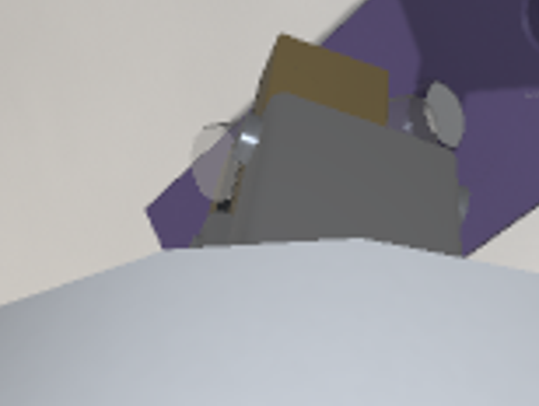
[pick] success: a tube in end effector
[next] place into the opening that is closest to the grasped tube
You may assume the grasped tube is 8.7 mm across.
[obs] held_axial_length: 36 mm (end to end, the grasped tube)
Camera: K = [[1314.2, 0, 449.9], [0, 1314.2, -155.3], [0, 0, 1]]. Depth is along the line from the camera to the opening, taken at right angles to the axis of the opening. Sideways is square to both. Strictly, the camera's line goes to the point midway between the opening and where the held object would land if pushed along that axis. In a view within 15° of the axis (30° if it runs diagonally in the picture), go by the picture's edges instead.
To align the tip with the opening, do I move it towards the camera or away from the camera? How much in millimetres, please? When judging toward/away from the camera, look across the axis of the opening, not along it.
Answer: towards, 0.5 mm

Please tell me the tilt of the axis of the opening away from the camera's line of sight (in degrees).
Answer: 42°

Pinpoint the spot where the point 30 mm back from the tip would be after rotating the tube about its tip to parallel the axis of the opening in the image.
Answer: (254, 179)

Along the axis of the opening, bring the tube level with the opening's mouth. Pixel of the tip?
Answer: (431, 121)

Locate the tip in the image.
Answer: (416, 126)

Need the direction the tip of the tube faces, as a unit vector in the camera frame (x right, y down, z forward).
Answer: [0.64, 0.05, 0.77]

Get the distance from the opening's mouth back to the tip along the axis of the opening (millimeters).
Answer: 3.1 mm

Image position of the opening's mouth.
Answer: (432, 118)

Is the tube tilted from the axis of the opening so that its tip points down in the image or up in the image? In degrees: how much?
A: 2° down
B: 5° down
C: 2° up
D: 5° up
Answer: B

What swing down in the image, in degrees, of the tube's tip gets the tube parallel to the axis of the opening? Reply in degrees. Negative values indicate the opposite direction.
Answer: -5
